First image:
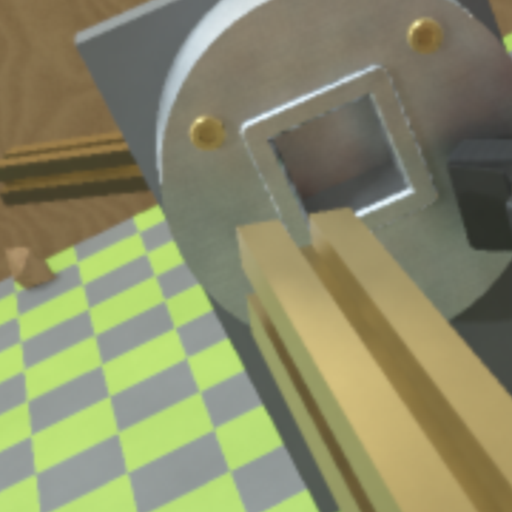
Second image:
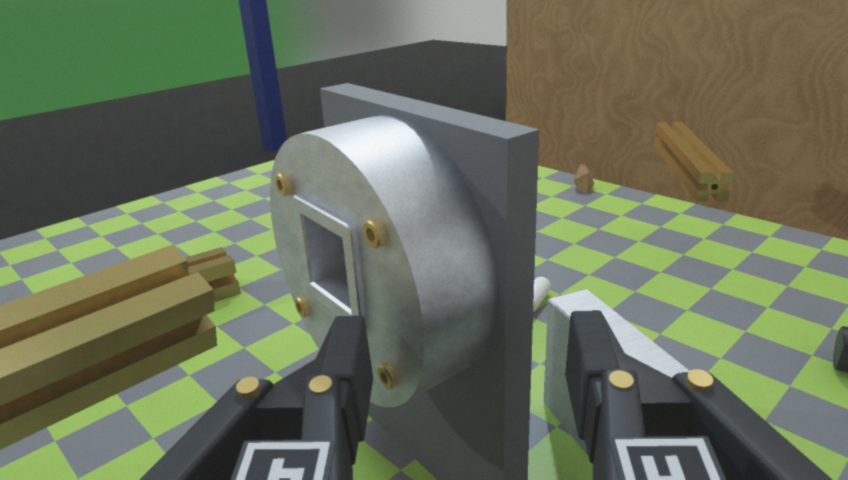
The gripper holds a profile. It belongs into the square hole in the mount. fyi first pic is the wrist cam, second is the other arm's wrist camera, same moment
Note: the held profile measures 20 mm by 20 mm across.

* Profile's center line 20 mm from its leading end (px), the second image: (115, 328)
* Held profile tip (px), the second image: (195, 295)
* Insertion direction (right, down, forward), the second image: [0.78, -0.30, 0.54]
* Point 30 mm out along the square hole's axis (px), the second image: (214, 303)
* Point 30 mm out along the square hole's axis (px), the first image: (366, 217)
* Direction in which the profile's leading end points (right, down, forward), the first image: [-0.30, -0.39, 0.87]
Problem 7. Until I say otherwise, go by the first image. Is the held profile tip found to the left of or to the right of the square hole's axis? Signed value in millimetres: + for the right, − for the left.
-14.2
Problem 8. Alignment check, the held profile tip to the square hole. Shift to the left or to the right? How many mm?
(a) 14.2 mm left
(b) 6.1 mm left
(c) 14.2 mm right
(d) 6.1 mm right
c
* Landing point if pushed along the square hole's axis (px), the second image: (300, 257)
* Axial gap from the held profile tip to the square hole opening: 30.2 mm
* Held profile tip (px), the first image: (300, 271)
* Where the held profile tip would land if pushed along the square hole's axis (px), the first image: (281, 214)
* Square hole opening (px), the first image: (341, 165)
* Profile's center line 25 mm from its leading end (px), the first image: (333, 322)
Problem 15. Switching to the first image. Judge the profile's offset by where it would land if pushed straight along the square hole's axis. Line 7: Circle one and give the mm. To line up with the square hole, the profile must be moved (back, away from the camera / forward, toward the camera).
Forward, toward the camera, 4.7 mm
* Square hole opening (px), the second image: (325, 262)
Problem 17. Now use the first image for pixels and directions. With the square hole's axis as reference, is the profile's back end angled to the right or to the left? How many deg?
6° right
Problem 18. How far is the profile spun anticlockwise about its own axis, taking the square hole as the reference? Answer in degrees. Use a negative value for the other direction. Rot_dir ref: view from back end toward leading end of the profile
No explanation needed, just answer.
-17
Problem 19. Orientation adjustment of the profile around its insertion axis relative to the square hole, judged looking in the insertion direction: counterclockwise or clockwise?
counterclockwise
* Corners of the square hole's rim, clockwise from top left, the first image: (271, 140), (370, 95), (410, 189), (314, 232)
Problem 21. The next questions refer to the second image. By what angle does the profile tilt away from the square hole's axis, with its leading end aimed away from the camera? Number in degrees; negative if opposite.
5
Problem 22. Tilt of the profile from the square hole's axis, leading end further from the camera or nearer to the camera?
Further
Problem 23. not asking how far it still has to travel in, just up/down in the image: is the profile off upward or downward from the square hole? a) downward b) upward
b
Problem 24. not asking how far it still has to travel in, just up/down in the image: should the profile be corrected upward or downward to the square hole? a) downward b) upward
a
